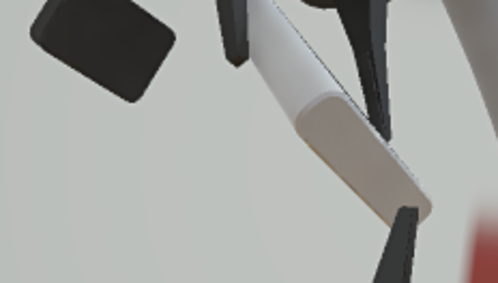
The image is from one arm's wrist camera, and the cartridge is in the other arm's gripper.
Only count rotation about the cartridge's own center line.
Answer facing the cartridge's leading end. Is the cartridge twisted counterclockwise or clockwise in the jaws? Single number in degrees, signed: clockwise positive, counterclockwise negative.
15
